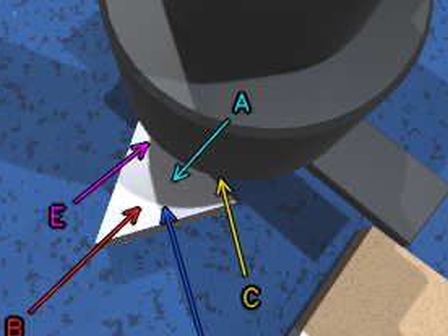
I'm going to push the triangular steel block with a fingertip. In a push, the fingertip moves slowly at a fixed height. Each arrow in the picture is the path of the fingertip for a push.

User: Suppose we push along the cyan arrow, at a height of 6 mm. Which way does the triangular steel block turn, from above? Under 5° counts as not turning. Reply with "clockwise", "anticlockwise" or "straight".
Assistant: straight
